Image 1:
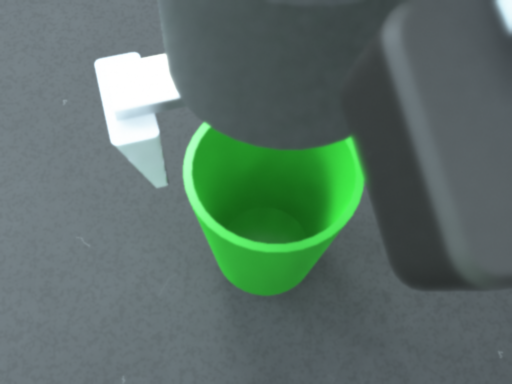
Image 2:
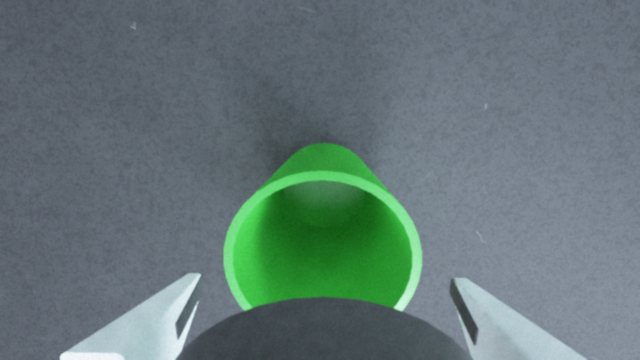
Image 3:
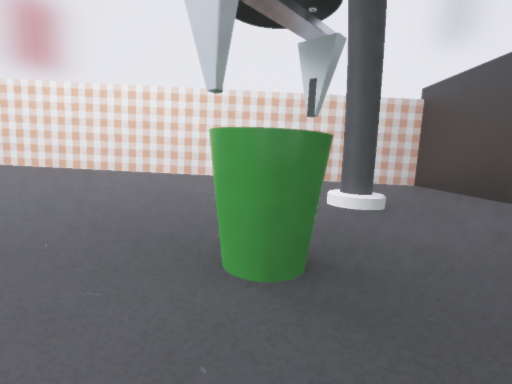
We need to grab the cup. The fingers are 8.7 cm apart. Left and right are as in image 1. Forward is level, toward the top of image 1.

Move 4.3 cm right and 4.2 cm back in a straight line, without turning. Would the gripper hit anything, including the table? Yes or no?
No
